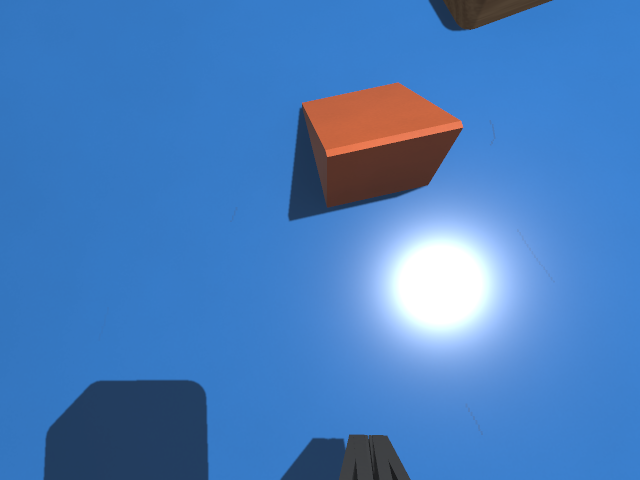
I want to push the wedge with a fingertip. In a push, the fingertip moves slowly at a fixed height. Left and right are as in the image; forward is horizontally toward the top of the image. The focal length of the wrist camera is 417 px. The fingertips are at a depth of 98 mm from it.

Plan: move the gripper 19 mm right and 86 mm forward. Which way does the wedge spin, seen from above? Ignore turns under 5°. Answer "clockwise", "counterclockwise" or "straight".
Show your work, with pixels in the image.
The push goes from (367, 443) to (426, 116).
In the image, it goes mostly up.
The center of mass is at (371, 140). Projected to the push's height, it's at (376, 116).
The push's line passes right of the center of mass.
Pushing up, right of the center of mass, turns it counterclockwise.
Answer: counterclockwise

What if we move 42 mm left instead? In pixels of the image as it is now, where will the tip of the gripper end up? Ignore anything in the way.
(190, 442)

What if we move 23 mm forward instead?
(365, 341)
